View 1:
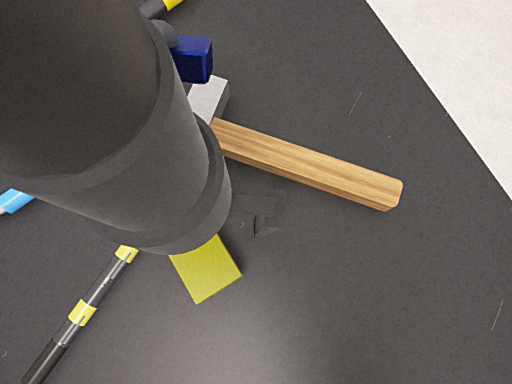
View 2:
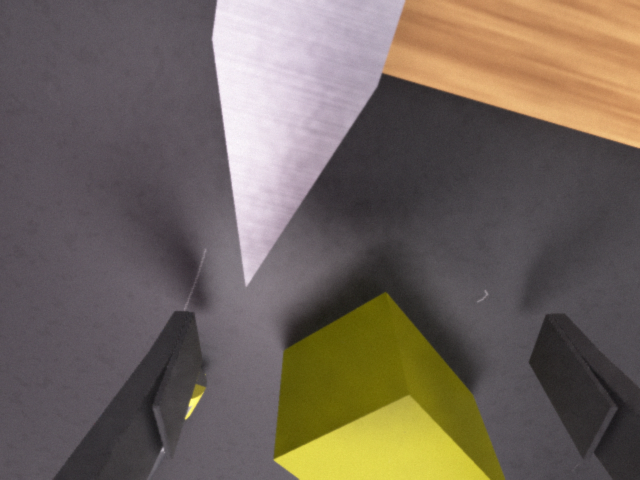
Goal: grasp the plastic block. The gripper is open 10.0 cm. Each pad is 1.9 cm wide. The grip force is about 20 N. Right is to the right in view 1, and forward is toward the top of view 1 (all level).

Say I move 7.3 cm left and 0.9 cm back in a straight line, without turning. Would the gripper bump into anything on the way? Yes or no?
Yes
